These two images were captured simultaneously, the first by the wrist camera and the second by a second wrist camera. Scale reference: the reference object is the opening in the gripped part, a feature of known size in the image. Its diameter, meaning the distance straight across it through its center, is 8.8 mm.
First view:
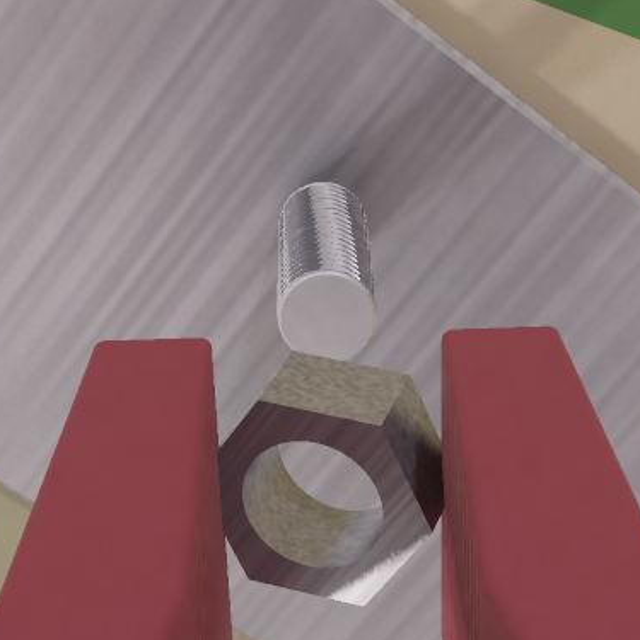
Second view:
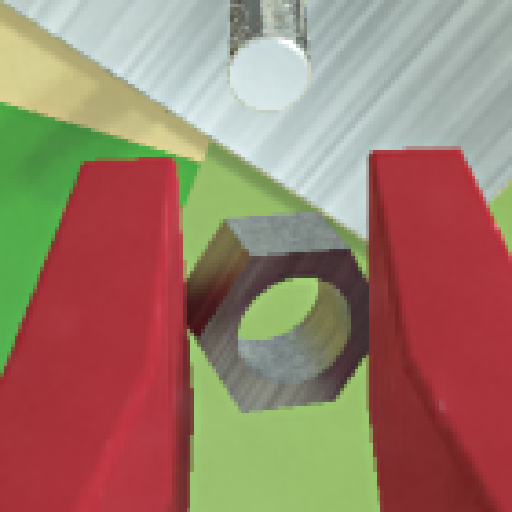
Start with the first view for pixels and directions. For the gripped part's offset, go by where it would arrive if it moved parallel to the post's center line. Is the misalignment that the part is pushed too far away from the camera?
No
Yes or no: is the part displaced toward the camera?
Yes
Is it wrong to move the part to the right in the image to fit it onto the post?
Yes
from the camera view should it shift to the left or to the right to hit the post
to the left
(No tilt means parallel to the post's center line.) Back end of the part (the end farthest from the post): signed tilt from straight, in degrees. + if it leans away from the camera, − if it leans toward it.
4°
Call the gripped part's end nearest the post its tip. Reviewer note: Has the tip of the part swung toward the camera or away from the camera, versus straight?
The tip has swung 4° toward the camera.
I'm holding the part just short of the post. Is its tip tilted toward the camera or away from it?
Toward the camera.
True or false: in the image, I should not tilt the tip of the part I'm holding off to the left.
False
